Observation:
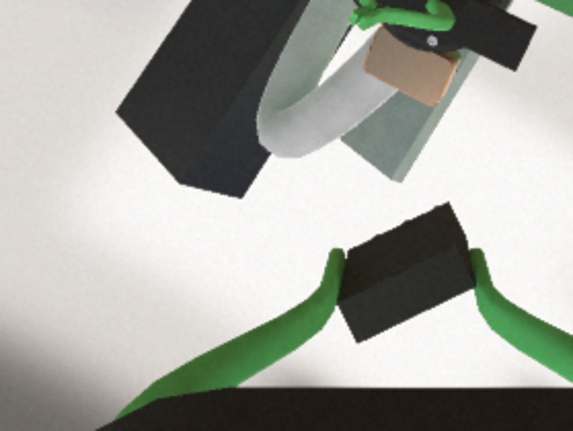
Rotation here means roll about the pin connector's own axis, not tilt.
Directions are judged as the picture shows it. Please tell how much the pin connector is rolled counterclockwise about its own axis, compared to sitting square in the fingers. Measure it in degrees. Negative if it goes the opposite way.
26.1
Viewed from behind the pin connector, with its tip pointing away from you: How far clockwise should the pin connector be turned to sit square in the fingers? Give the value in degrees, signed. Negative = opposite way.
26.1
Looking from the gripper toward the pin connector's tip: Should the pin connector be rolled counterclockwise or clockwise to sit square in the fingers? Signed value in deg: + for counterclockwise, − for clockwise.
-26.1
